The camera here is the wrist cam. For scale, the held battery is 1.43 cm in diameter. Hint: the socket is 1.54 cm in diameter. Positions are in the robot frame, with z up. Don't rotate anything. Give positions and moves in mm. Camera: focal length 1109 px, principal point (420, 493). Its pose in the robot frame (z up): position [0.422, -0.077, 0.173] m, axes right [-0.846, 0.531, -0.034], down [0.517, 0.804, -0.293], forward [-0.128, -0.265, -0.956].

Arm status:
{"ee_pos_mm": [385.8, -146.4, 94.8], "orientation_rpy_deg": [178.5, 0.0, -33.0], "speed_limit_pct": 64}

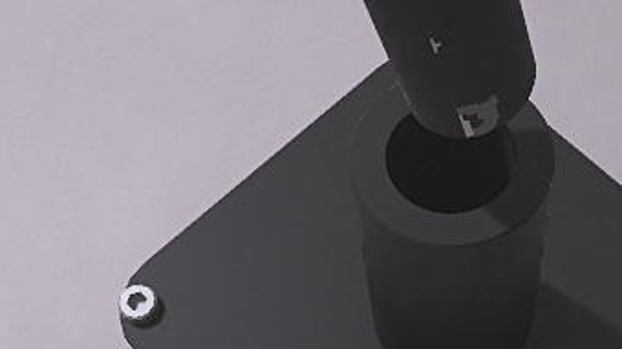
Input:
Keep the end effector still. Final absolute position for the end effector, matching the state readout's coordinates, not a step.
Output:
[385.8, -146.4, 94.8]
